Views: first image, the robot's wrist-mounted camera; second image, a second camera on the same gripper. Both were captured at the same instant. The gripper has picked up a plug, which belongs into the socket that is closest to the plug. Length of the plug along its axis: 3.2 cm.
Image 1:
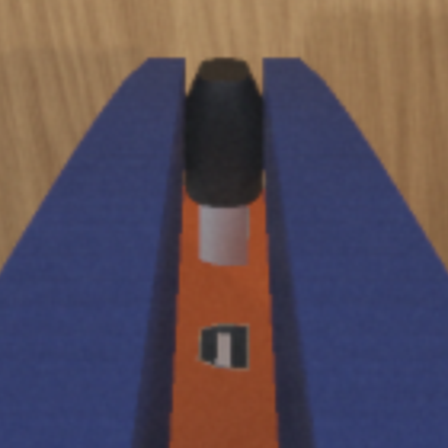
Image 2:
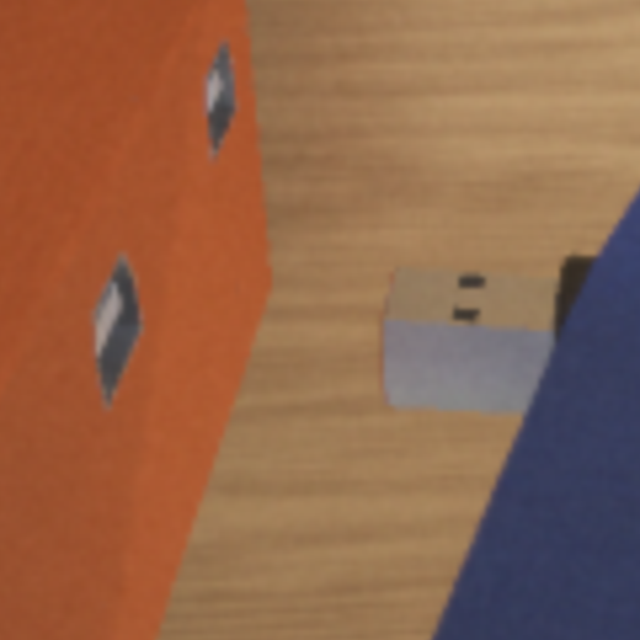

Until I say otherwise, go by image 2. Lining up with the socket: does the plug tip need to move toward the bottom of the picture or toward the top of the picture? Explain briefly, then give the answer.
Tip at (389, 330), socket at (116, 325)
Gap along the axis ≈ 18.8 mm
Pushed straight in, it lands at (118, 311)
Its miss has a component of 13.6 px toward the top of the picture
Scale that way ≈ 14.24 px/mm
Offset = 13.6 / 14.24 = 1.0 mm
Final answer: down
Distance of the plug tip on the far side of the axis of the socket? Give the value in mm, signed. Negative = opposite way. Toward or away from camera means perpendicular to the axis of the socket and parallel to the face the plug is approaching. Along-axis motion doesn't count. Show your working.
Image 2: tip at (389, 330), socket at (116, 325)
Image 1: tip at (223, 248), socket at (224, 345)
Let g be the gap along the axis, d the offset away from image 2's camera, and s the offset downward in image 2
s ≈ -1.0 mm
In image 2 it looks 18.1 mm out along the axis: 0.96 g + 0.29 d = 18.1
In image 1 it looks -0.6 mm across the axis (right is positive): 0.67 d + 0.74 s = -0.6
Solving: g = 18.8 mm, d = 0.2 mm
Final answer: 0.2
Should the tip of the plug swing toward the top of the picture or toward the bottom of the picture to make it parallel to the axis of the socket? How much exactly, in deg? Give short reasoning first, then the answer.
Tip at (389, 330)
10 mm back along its center line: (529, 339)
If it were straight, that would be at (529, 339)
The difference has a component of 0.3 px toward the top of the picture
At about 13.82 px/mm, that's 0.3 / 13.82 = 0.0 mm
Its back end leans asin(0.0 / 10) = 0° that way
Final answer: 0°
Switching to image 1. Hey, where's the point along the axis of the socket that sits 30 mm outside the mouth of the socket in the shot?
(229, 192)
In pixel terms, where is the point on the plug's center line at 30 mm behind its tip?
(223, 84)
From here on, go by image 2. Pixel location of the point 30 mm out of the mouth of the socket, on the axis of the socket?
(544, 354)
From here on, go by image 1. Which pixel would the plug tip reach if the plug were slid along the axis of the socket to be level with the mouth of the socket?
(220, 341)
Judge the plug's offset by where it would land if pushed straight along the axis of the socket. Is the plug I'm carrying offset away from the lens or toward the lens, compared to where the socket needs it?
It's offset away from the lens.
